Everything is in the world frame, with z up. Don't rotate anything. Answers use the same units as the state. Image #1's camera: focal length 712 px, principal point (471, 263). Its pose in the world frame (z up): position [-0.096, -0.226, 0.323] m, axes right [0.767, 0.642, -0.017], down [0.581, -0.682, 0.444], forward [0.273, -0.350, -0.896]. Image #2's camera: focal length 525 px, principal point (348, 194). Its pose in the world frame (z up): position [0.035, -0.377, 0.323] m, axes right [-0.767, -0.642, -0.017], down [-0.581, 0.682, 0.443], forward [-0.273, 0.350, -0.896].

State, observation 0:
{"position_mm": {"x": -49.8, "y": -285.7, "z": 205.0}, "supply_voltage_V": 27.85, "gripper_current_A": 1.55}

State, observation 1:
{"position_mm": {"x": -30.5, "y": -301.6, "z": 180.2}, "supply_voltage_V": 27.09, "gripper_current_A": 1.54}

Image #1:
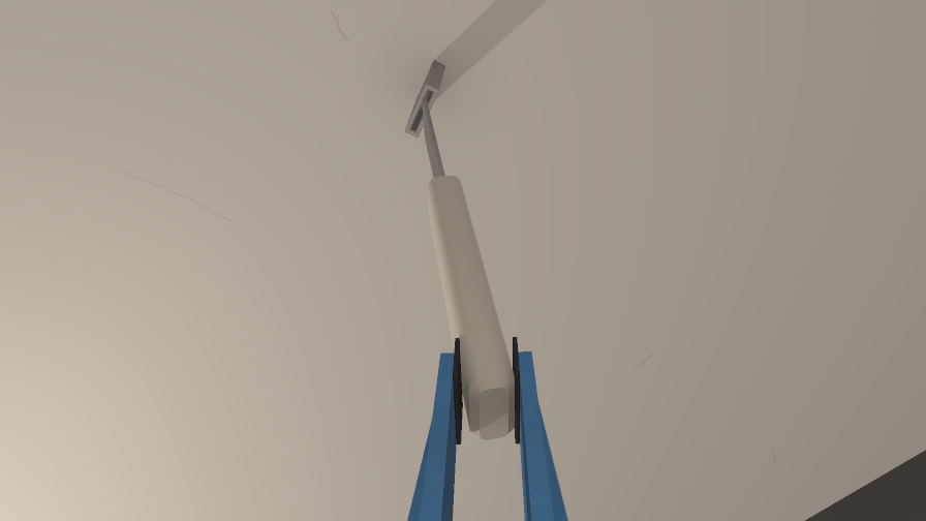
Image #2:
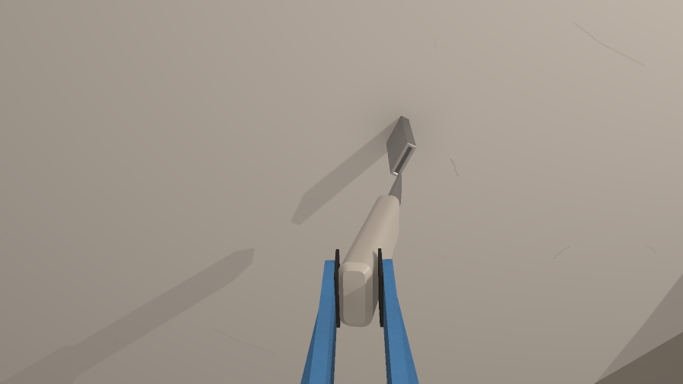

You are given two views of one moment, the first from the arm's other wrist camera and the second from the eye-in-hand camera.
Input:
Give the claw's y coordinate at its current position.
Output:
-301.6 mm
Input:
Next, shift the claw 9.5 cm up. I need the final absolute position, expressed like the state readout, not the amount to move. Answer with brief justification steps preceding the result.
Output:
Now at {"x": -30.5, "y": -301.6, "z": 180.2}
Move by {"x": 0.0, "y": 0.0, "z": 95.0}
x: -30.5 + 0.0 = -30.5
y: -301.6 + 0.0 = -301.6
z: 180.2 + 95.0 = 275.2
Answer: {"x": -30.5, "y": -301.6, "z": 275.2}
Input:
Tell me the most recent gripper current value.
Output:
1.54 A
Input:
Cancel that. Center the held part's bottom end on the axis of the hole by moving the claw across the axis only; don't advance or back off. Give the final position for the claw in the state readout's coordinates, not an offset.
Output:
{"x": -28.5, "y": -308.1, "z": 180.2}
